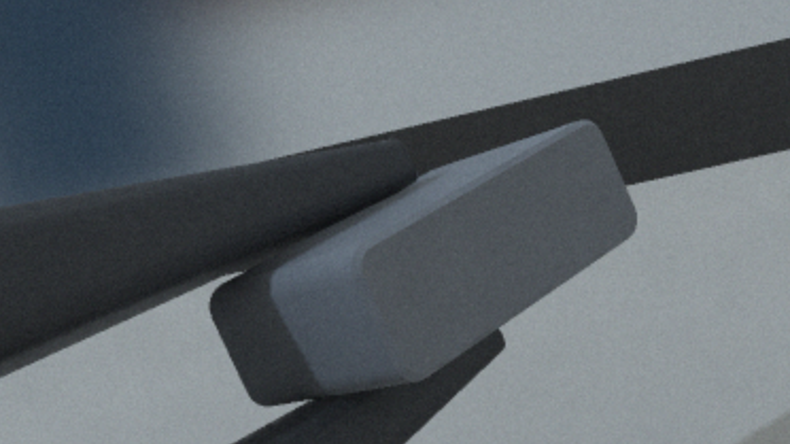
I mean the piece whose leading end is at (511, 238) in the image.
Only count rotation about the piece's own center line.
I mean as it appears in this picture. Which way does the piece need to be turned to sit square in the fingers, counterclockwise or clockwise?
clockwise
